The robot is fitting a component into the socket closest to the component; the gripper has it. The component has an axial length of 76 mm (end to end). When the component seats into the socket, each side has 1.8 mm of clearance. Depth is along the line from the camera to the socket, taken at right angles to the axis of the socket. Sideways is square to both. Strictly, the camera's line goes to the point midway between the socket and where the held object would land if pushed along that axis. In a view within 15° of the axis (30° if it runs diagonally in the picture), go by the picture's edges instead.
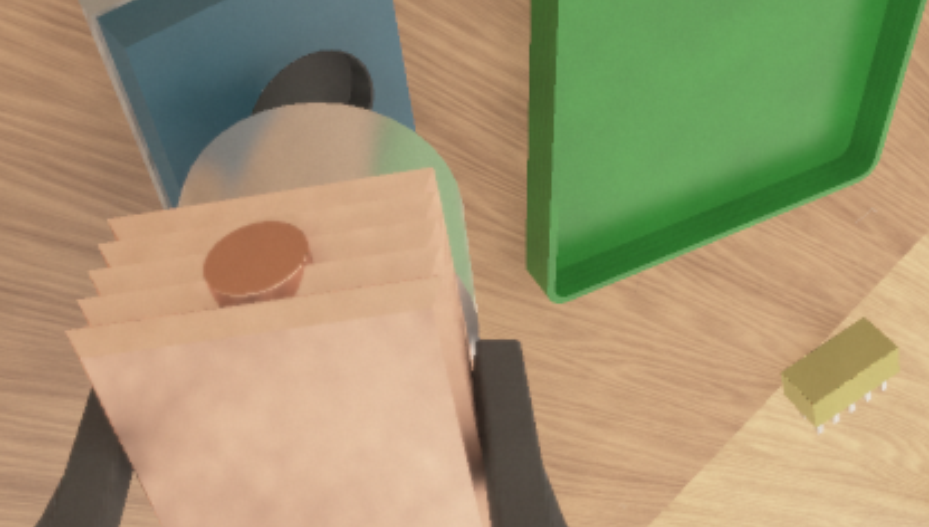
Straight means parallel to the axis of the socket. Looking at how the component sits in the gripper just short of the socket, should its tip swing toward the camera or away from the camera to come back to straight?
Its tip should swing 23° toward the camera.
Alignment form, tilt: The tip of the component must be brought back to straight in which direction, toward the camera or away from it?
The tip must be brought back 23° toward the camera.
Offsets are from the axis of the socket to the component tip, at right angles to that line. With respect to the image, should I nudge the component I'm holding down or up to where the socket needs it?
up
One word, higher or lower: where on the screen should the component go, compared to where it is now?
higher
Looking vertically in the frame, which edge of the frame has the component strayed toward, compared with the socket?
The bottom edge
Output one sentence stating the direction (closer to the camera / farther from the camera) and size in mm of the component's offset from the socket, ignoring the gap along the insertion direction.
The component is 2.3 mm farther from the camera.
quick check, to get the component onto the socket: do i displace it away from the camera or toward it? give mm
toward the camera, 2.3 mm
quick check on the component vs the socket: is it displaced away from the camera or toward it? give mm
away from the camera, 2.3 mm
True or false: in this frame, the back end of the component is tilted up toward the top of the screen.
False
